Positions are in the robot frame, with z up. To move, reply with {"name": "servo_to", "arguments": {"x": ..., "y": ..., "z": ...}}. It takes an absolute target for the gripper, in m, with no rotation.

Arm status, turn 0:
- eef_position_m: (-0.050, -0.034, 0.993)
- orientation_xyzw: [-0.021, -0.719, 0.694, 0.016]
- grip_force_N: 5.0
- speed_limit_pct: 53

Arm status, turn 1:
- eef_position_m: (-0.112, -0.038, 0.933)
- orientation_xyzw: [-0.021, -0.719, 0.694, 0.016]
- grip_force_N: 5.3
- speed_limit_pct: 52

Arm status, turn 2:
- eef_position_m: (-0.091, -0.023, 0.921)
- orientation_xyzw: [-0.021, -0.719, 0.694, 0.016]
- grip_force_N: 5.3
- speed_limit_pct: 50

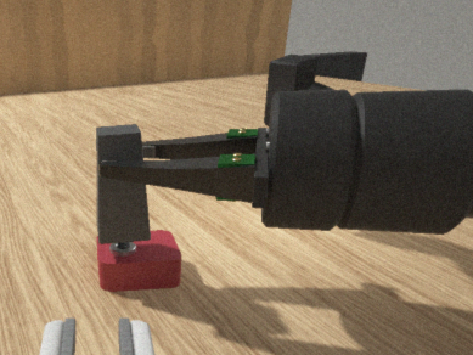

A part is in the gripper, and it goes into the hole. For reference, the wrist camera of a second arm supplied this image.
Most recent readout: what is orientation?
[-0.021, -0.719, 0.694, 0.016]
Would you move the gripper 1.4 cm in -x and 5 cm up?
{"name": "servo_to", "arguments": {"x": -0.105, "y": -0.023, "z": 0.971}}
